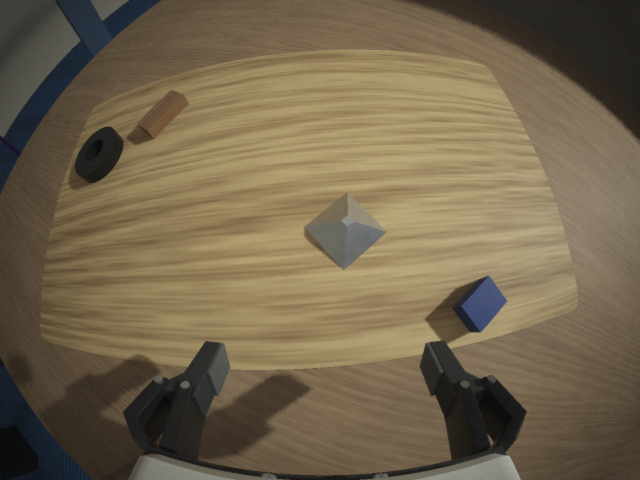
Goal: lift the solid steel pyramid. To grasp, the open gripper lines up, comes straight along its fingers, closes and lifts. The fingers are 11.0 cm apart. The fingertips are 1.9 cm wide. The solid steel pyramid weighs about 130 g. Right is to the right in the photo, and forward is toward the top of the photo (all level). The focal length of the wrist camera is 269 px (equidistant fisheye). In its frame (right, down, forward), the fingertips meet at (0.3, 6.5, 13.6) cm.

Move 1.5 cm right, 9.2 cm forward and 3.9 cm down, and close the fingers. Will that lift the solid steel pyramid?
No
